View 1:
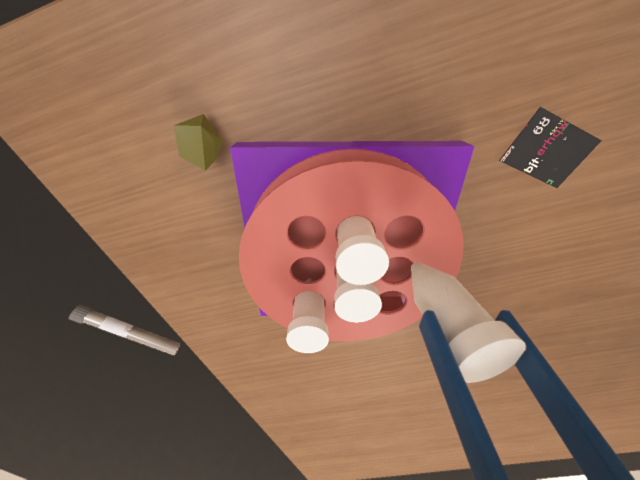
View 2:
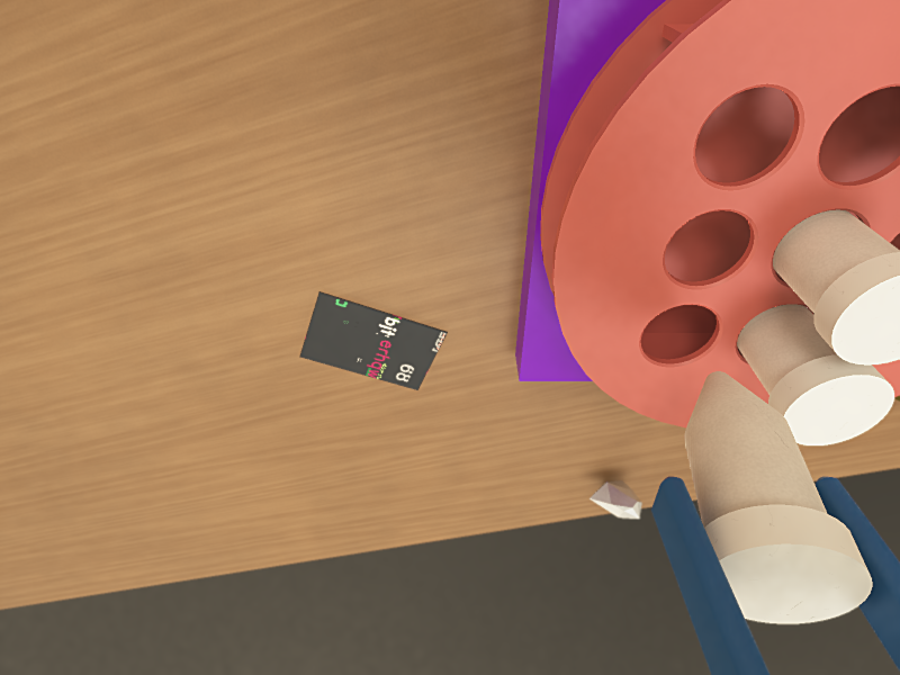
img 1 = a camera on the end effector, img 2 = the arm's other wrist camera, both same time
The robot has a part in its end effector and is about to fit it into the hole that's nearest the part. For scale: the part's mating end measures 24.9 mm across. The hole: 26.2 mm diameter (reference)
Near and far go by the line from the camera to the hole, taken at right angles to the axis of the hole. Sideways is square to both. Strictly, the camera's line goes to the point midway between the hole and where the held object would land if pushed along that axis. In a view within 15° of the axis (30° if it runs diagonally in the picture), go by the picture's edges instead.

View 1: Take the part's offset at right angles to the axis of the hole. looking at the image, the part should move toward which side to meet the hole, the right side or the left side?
the right side

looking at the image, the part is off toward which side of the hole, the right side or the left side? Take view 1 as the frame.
the left side

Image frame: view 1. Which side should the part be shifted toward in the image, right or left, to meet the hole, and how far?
Right, 3.0 mm

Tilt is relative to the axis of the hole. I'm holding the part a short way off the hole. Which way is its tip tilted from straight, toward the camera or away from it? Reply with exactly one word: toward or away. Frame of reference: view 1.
toward

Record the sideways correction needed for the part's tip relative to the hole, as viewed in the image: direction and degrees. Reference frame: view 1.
Right, 8°

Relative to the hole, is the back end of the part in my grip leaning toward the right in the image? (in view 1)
Yes

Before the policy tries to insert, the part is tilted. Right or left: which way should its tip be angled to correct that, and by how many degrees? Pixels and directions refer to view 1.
Right, 8 degrees

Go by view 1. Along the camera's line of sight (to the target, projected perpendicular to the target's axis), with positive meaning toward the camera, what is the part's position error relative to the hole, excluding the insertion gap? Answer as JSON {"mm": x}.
{"mm": -5.9}
